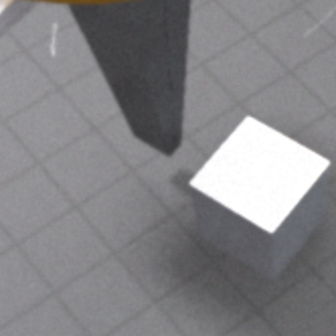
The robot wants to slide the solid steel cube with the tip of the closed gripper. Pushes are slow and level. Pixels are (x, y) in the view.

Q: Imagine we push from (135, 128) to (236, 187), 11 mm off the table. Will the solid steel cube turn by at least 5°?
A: No.
